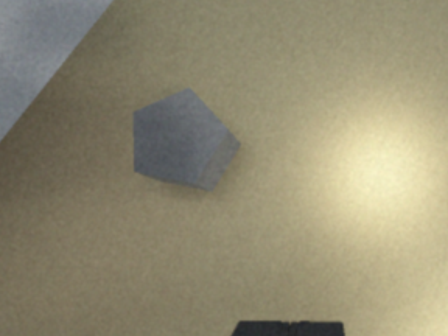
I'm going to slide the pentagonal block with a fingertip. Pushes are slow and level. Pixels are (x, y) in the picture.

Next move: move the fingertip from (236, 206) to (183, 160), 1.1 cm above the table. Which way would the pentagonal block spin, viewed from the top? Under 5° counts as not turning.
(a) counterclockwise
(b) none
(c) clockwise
c
